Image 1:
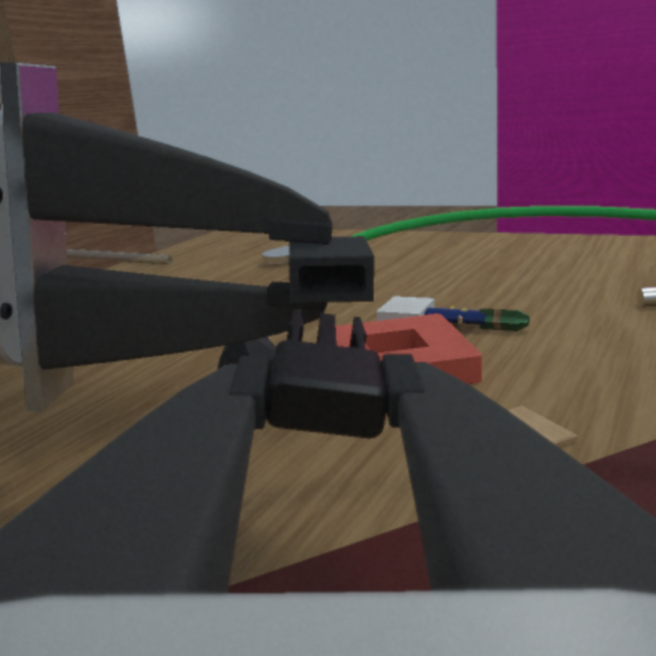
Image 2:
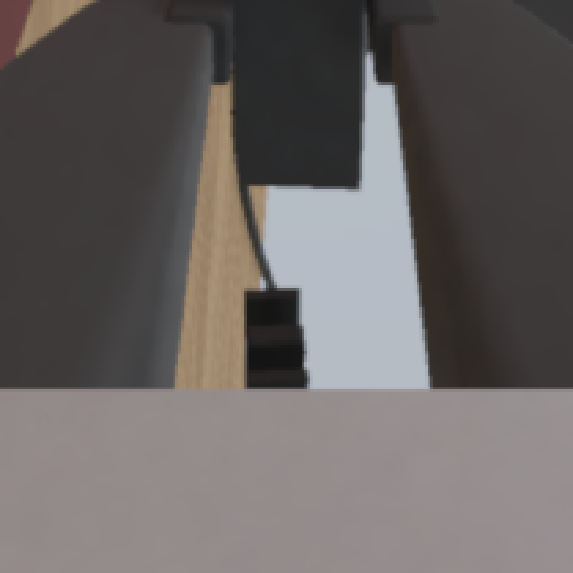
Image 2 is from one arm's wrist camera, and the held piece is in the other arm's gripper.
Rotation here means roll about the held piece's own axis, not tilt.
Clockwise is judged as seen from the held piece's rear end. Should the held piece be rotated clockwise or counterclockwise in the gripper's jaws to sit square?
Counterclockwise
